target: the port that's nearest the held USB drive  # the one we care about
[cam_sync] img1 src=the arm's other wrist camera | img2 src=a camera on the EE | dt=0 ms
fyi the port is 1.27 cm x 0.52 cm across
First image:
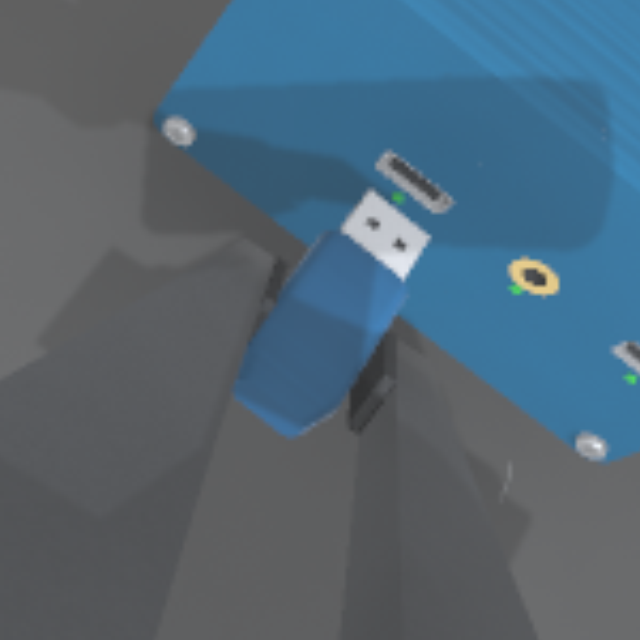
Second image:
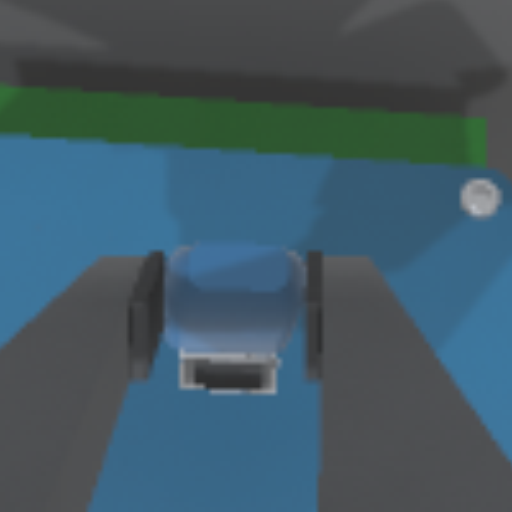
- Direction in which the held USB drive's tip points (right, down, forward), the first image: [0.39, -0.53, 0.75]
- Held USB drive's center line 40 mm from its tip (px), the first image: [275, 396]
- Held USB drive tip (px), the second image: [224, 343]
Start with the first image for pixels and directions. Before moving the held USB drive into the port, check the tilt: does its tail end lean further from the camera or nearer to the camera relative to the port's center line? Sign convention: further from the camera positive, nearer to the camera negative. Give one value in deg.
-11
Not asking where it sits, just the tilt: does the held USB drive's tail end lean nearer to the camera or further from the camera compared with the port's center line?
Nearer
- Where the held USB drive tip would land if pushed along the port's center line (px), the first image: [413, 187]
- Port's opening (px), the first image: [414, 183]
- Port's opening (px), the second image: [228, 371]
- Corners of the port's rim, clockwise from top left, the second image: [184, 349], [276, 356], [273, 392], [180, 386]
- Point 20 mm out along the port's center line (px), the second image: [226, 314]
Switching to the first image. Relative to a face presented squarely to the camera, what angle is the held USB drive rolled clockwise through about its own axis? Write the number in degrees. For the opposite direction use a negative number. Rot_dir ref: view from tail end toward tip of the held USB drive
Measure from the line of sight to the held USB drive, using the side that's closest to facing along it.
+6
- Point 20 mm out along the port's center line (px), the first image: [358, 274]
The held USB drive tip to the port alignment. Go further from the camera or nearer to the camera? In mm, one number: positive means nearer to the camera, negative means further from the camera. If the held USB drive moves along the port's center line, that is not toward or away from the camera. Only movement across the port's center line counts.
+1.2
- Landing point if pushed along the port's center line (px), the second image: [225, 363]
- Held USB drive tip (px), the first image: [394, 220]
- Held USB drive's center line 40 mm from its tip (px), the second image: [237, 272]
